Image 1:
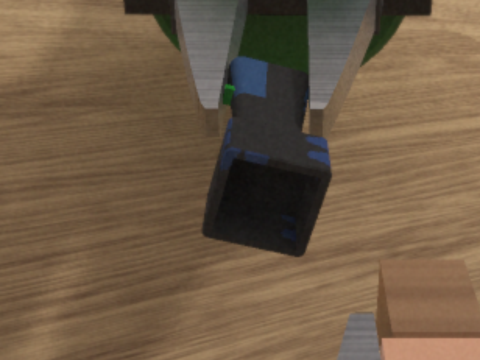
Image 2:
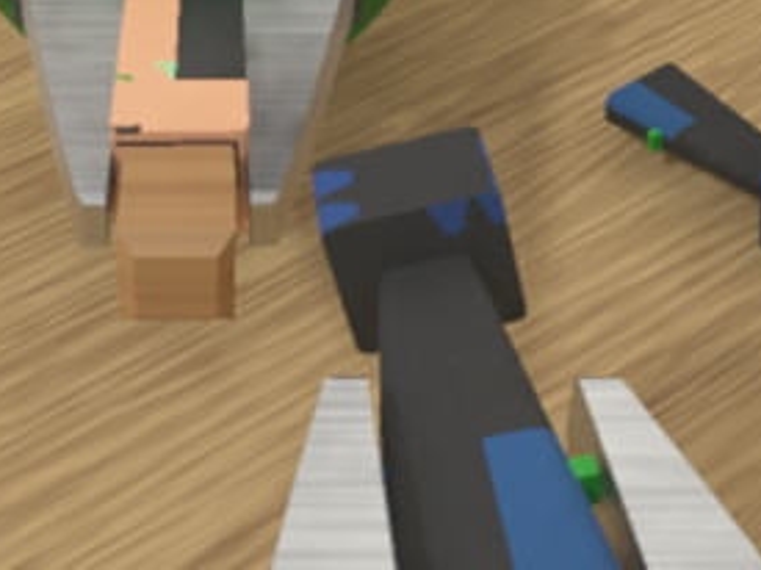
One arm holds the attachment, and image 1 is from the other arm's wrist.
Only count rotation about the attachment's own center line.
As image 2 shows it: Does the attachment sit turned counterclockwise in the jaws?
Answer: Yes
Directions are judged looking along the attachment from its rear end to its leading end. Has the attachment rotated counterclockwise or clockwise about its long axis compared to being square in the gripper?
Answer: Counterclockwise
